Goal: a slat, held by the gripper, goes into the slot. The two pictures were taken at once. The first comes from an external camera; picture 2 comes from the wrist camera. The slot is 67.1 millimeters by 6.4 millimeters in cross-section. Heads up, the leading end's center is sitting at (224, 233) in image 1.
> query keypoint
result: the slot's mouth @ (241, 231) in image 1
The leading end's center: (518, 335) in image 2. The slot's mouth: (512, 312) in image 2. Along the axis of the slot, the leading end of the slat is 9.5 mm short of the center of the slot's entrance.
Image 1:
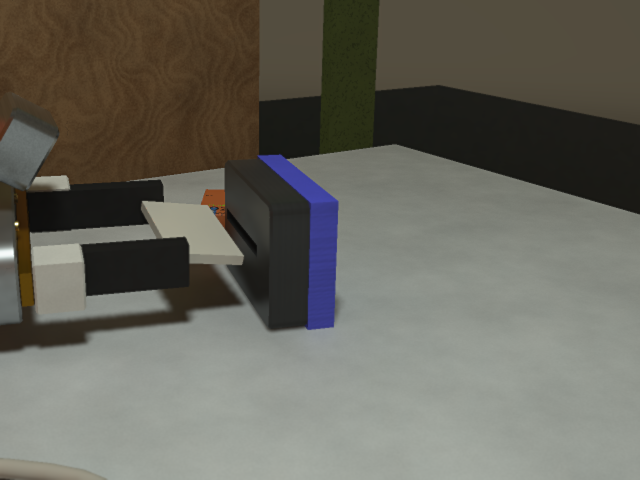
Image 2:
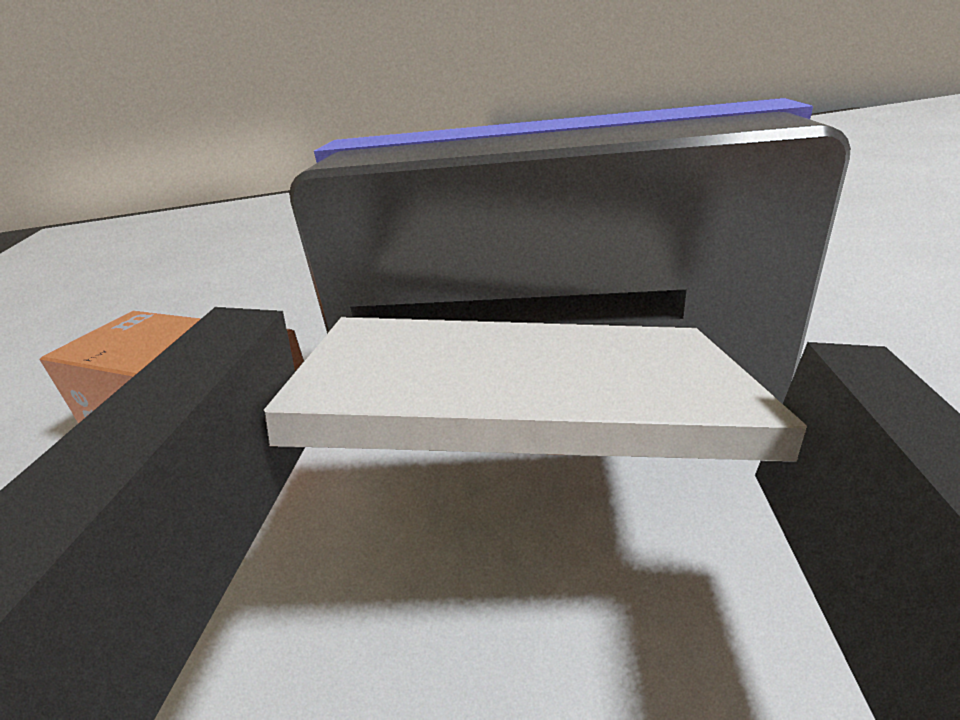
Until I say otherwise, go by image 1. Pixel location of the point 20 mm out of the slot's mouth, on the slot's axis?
(204, 233)
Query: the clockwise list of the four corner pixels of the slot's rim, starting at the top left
(227, 208), (257, 245), (256, 257), (227, 218)
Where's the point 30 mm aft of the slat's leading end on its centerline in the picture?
(169, 230)
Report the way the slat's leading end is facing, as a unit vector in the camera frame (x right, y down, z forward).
[0.90, 0.05, 0.44]
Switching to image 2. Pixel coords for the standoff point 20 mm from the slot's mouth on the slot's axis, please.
(508, 365)
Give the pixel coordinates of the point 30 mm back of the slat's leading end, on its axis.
(530, 409)
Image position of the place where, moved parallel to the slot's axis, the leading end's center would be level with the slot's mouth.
(519, 312)
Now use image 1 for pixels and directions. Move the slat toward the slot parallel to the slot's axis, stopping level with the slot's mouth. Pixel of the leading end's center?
(241, 232)
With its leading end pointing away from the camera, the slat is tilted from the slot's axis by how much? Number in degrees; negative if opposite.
8
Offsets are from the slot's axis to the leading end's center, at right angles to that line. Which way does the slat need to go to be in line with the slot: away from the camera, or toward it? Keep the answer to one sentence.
It needs to go away from the camera.
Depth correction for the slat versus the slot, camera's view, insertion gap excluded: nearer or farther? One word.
farther
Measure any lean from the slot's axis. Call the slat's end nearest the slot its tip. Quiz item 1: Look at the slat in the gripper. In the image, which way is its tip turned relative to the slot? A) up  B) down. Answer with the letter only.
B
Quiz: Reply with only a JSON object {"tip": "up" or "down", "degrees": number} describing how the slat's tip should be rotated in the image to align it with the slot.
{"tip": "up", "degrees": 7}
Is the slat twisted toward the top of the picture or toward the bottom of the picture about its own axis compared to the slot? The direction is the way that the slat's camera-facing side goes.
down
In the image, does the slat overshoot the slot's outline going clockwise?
Yes.
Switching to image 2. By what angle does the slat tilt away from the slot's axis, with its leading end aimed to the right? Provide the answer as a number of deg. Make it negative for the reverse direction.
-4
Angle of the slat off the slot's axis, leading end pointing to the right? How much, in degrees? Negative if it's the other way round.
-4
